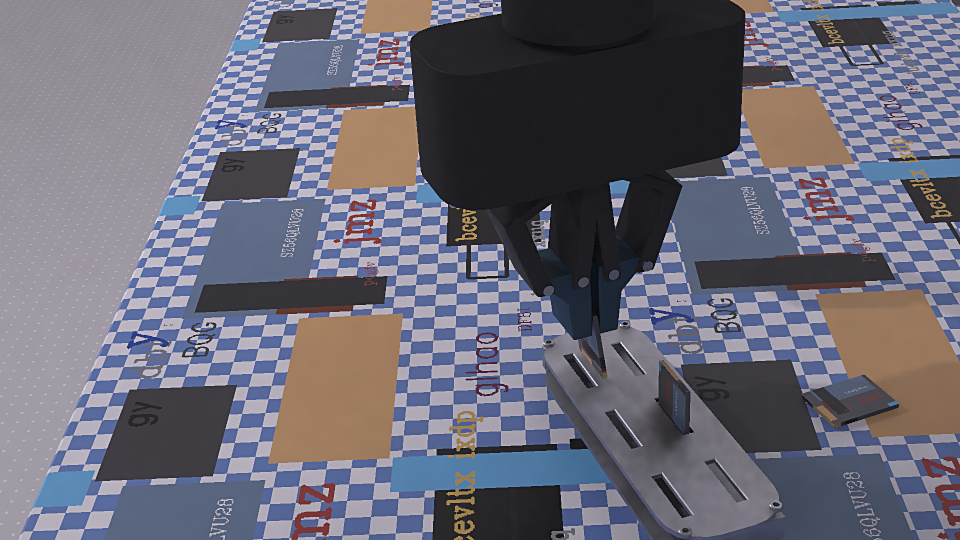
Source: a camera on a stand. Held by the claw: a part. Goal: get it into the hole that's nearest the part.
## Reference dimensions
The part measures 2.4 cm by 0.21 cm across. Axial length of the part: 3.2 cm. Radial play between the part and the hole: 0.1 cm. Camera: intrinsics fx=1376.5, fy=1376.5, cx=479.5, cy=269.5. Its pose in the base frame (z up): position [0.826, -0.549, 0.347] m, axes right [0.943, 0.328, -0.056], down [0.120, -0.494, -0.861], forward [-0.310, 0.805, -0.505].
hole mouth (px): (580, 370)
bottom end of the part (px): (593, 363)
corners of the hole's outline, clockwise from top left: (564, 355), (573, 353), (596, 385), (587, 387)
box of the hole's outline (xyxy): [564, 353, 596, 387]
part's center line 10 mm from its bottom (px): (590, 344)
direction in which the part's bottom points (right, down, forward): [0.18, 0.82, 0.54]
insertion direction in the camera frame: [0.06, 0.86, 0.51]
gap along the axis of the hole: 0.2 cm
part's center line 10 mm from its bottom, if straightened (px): (593, 343)
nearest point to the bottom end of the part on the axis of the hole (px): (580, 367)
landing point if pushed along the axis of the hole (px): (593, 366)

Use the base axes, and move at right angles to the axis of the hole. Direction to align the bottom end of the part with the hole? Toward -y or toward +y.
-y

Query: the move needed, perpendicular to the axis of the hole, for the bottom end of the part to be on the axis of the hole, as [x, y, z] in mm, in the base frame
[-4.7, -4.1, 0.0]

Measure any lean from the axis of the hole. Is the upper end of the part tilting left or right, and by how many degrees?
Left, 7 degrees

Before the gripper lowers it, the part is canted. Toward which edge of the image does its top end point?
Left

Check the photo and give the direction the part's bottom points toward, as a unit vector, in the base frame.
[0.10, 0.09, -0.99]

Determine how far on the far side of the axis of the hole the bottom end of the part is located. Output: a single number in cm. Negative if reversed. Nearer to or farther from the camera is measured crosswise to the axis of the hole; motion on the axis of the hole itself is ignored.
0.3

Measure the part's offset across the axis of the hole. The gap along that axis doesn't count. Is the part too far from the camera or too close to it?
Too far from the camera, by 3 mm.

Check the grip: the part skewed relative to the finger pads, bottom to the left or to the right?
right

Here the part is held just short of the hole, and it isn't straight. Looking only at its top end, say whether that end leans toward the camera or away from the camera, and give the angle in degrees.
Toward the camera, 3°

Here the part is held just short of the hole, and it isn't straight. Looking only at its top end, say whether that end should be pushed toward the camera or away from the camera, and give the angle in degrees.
Away from the camera, 3°
